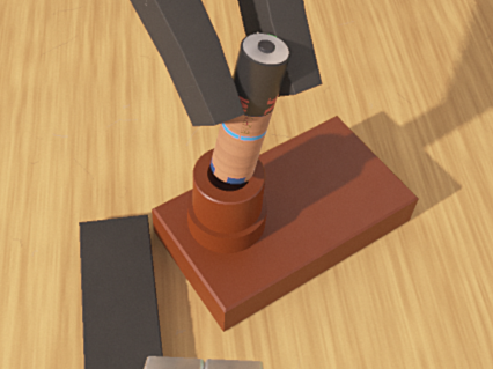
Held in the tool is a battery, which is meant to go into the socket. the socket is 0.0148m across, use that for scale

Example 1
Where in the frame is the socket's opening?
[229, 173]
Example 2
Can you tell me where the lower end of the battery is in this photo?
[232, 167]
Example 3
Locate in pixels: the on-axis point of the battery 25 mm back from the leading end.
[247, 113]
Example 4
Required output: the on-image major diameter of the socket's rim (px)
44
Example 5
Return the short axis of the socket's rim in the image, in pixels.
35
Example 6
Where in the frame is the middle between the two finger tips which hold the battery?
[256, 105]
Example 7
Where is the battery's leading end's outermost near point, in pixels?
[231, 184]
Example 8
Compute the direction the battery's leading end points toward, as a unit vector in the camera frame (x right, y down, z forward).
[-0.18, 0.66, 0.73]
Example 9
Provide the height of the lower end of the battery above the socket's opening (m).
0.0053
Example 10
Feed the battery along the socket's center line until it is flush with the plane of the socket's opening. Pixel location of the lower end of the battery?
[231, 177]
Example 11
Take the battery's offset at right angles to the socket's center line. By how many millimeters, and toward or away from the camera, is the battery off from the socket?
1.5 mm toward the camera.
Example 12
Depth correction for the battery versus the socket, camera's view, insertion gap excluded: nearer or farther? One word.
farther
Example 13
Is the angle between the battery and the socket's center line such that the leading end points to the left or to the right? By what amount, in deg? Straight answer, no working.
9 degrees left
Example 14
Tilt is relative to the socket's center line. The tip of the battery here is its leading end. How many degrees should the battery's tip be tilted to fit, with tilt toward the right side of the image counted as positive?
9°
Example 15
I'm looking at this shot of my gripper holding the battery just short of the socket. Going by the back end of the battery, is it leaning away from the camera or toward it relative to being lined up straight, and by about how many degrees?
Away from the camera, 5°
